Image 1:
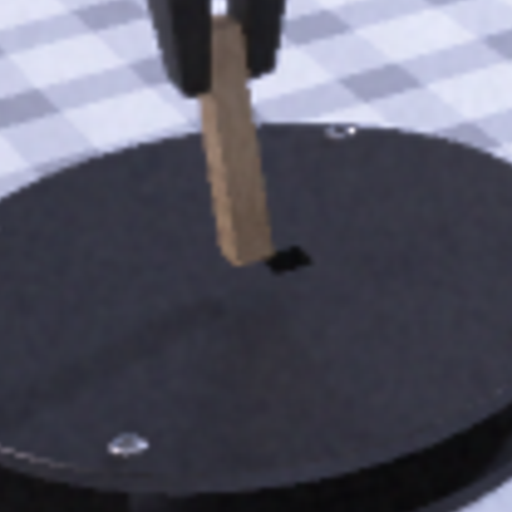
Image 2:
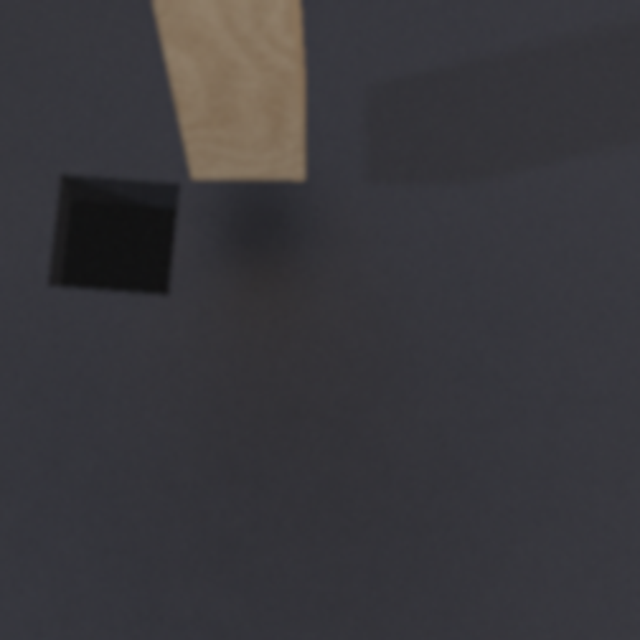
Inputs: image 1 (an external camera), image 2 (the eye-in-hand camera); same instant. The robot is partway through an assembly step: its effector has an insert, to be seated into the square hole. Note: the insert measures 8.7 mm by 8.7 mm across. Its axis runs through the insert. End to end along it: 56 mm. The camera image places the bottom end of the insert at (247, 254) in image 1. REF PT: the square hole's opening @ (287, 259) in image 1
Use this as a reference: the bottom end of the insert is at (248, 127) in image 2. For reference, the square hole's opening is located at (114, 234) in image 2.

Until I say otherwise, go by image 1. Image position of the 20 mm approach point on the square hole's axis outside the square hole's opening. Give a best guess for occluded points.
(277, 182)

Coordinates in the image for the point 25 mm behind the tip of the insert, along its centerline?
(232, 153)

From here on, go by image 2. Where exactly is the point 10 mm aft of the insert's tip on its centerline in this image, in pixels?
(239, 56)

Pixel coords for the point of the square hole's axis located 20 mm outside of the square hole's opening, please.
(70, 103)

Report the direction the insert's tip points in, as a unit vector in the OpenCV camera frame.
[-0.03, 0.16, 0.99]

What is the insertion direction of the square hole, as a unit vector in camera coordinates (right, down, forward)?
[-0.03, 0.18, 0.98]

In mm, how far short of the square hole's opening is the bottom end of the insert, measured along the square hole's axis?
7.8 mm

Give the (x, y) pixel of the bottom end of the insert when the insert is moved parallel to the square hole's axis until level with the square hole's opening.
(255, 176)

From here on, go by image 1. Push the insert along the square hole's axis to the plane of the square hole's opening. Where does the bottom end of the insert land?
(251, 284)

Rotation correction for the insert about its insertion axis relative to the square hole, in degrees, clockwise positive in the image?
+4.7

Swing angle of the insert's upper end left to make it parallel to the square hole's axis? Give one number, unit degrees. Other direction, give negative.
-0.5

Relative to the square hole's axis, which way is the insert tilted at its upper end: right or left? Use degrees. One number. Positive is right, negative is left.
-0.5

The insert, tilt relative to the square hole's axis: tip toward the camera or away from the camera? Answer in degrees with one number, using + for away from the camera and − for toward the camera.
-1.1

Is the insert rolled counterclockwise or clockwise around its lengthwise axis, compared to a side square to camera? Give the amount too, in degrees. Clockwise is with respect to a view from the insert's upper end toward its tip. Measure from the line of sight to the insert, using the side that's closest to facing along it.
Unclear from this view: probably between 15.0° clockwise and 43.0° counterclockwise. A closer look or another angle would help.

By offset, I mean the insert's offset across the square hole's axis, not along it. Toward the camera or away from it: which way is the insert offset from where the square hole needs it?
Toward
